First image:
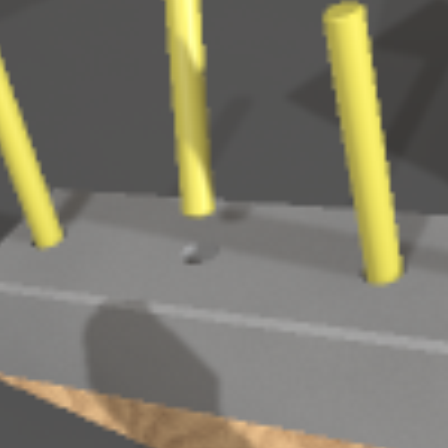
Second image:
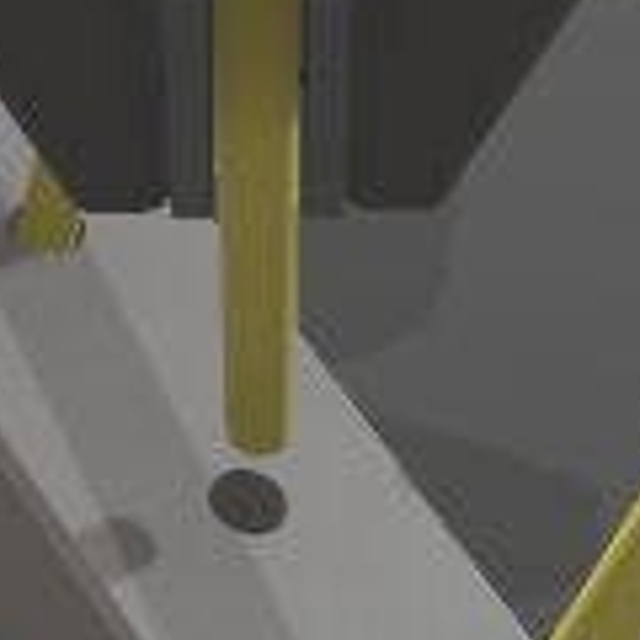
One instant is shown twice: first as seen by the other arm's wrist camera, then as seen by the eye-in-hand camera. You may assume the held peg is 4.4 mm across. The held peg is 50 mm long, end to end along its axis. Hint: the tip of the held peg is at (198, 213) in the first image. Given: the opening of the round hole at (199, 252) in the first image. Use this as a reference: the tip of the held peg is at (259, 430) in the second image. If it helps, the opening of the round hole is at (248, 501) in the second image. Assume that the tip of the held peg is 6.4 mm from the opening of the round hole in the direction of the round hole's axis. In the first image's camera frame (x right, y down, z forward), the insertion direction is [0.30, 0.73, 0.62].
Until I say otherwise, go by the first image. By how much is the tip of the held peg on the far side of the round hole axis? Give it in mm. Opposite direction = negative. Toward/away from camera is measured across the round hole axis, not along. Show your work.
The first image: tip at (198, 213), round hole at (199, 252)
The second image: tip at (259, 430), round hole at (248, 501)
Let g be the gap along the axis, d the offset away from the first image's camera, and s the offset to the right in the first image
s ≈ 1.2 mm
In the first image it looks 5.2 mm out along the axis: 0.85 g + 0.53 d = 5.2
In the second image it looks 4.6 mm out along the axis: 0.66 g - 0.75 d + 0.02 s = 4.6
Solving: g = 6.4 mm, d = -0.5 mm
Answer: -0.5
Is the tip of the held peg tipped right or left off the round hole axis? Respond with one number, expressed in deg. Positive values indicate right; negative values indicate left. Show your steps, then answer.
Tip at (198, 213)
20 mm back along its center line: (186, 62)
If it were straight, that would be at (163, 80)
The difference has a component of 27.8 px right
At about 7.89 px/mm, that's 27.8 / 7.89 = 3.5 mm
Its tail end leans asin(3.5 / 20) = 10° that way, so its tip points left
Answer: -10
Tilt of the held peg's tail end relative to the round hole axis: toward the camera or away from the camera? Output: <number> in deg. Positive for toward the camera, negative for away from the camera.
-16
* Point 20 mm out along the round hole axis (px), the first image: (165, 126)
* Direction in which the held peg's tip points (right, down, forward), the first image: [0.13, 0.91, 0.40]
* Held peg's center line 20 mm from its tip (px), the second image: (258, 266)
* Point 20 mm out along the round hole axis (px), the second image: (332, 304)
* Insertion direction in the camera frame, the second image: [-0.29, 0.54, 0.79]
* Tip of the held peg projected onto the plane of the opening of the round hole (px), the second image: (234, 489)
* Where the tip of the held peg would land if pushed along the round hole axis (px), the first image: (208, 252)
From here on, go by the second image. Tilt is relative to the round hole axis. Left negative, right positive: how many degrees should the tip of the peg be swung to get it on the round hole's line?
-11°
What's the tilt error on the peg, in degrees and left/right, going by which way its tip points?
11° right
